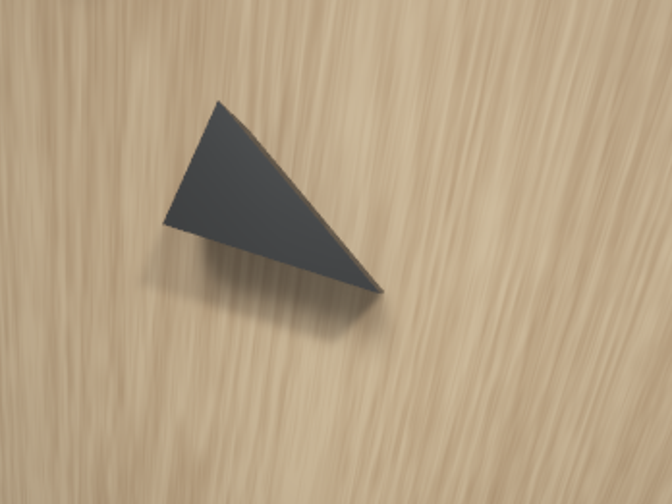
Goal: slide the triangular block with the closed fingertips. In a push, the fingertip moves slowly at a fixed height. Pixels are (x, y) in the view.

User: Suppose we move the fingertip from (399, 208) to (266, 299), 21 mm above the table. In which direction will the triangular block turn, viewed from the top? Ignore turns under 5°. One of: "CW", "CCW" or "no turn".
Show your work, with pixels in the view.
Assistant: In the view, it goes mostly left.
The center of mass is at (268, 215).
The push's line passes below the center of mass.
Pushing left, below the center of mass, turns it clockwise.
Answer: CW
